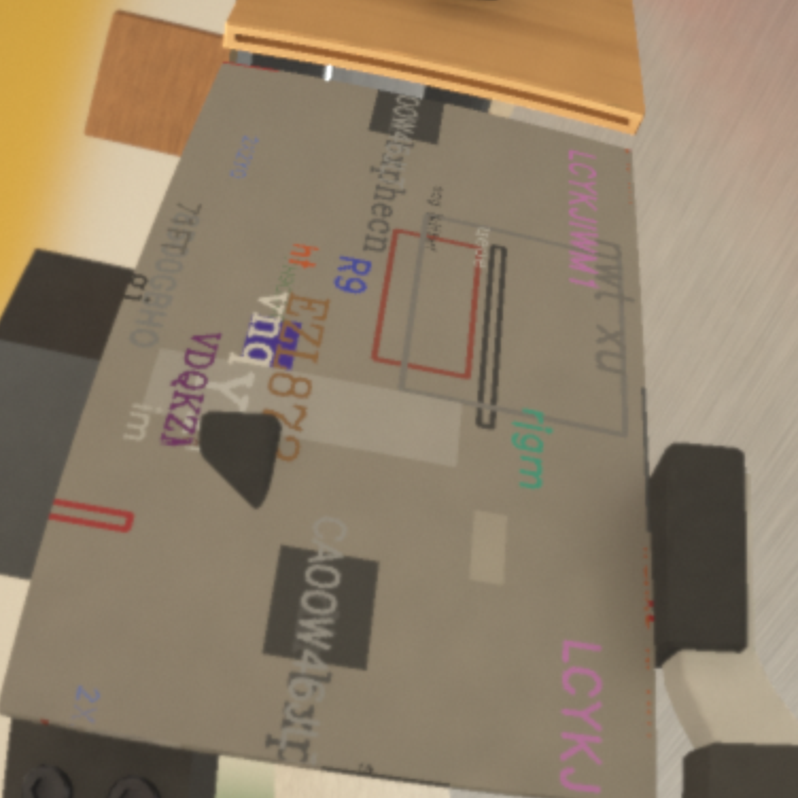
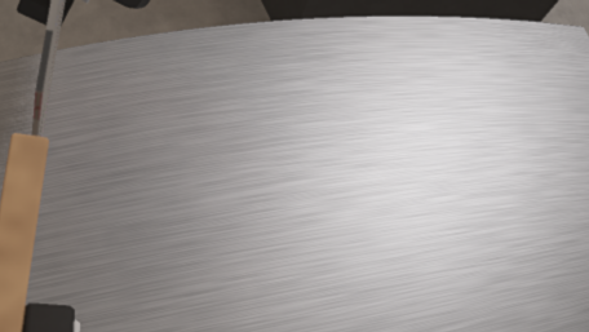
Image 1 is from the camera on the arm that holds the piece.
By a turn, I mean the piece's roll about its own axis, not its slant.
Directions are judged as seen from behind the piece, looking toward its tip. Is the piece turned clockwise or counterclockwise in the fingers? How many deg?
Clockwise, 11 degrees
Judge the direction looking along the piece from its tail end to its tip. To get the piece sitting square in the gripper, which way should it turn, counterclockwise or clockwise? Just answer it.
Counterclockwise
